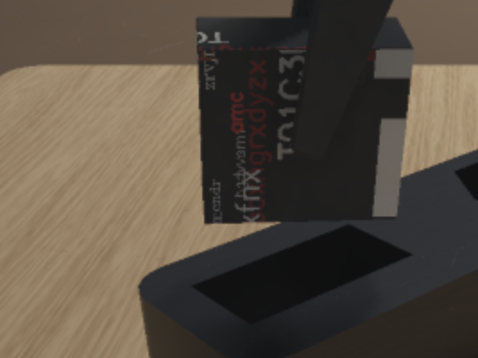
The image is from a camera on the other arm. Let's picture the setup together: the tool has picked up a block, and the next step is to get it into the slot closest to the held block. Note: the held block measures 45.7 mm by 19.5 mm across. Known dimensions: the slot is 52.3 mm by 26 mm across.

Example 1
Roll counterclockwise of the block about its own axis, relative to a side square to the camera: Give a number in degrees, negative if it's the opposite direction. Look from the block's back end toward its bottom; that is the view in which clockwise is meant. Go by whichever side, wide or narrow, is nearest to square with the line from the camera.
7.1

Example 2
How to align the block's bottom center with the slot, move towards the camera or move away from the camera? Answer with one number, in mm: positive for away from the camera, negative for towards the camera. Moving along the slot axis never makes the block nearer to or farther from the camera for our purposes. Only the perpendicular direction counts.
0.8

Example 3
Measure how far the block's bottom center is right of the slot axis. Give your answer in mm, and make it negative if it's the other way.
-0.9

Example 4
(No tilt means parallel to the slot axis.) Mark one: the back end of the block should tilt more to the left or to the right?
left

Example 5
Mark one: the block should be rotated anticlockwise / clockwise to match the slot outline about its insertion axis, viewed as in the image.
anticlockwise

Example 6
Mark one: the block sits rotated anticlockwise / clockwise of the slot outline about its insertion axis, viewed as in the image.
clockwise

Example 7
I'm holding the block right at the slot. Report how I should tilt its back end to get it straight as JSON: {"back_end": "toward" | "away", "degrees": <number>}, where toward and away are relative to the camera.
{"back_end": "away", "degrees": 5.9}

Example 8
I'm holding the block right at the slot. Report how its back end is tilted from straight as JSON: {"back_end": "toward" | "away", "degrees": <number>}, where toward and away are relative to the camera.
{"back_end": "toward", "degrees": 5.9}

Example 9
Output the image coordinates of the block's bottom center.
[297, 201]

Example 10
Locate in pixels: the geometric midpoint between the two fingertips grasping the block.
[297, 134]

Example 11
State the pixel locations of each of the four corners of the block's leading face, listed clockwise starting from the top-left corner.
[201, 184], [381, 180], [396, 219], [204, 224]

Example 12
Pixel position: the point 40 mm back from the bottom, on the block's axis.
[302, 41]

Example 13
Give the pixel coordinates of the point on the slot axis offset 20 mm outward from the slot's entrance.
[300, 197]

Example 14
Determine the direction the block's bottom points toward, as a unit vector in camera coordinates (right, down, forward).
[-0.04, 0.79, 0.61]

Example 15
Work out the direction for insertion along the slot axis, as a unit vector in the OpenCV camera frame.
[0.04, 0.85, 0.53]

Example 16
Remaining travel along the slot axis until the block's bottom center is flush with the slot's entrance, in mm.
19.3 mm

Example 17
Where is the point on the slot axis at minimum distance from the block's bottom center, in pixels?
[300, 200]

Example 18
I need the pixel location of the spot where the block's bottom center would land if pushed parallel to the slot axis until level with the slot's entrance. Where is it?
[300, 271]
